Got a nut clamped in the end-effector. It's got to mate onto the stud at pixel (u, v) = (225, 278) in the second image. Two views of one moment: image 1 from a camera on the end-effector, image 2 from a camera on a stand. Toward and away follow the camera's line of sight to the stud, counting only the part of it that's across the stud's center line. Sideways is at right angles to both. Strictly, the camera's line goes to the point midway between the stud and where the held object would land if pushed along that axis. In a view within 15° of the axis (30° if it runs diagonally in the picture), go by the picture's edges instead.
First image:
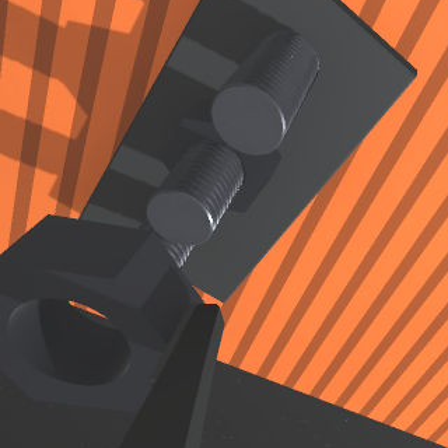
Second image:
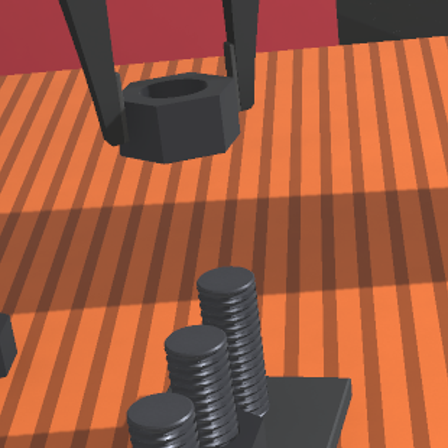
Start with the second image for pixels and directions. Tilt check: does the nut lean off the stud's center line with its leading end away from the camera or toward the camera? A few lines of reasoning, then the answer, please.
If it were straight, the nut would be seen about 69° from end-on
It's seen about 74° from end-on
Its back end leans 74 - 69 = 5° away from the camera, so its leading end points toward the camera
Final answer: toward

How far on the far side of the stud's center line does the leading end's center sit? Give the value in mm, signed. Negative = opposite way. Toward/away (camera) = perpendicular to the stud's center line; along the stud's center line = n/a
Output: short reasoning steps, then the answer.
The second image: leading end at (181, 145), stud at (225, 278)
The first image: leading end at (113, 291), stud at (247, 121)
Let g be the gap along the axis, d the offset away from the second image's camera, and s the offset to the right in the second image
s ≈ -8.3 mm
In the second image it looks 40.7 mm out along the axis: 0.9 g + 0.44 d = 40.7
In the first image it looks 44.1 mm out along the axis: 0.48 g - 0.84 d - 0.26 s = 44.1
Solving: g = 54.4 mm, d = -18.8 mm
Final answer: -18.8

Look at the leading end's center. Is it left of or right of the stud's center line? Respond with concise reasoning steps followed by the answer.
Leading end at (181, 145), stud at (225, 278)
Gap along the axis ≈ 54.5 mm
Pushed straight on, it lands at (203, 307)
Its miss has a component of 25.7 px left
Scale that way ≈ 3.11 px/mm
Offset = 25.7 / 3.11 = 8.3 mm
Final answer: left
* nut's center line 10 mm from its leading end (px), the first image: (89, 320)
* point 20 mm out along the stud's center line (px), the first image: (224, 154)
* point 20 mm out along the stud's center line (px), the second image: (218, 222)
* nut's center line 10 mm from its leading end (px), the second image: (176, 112)
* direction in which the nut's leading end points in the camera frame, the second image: [0.10, 0.88, 0.46]
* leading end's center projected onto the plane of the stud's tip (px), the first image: (203, 169)

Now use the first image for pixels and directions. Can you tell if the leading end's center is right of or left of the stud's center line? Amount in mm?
2.0 mm left

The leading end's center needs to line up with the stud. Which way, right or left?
right
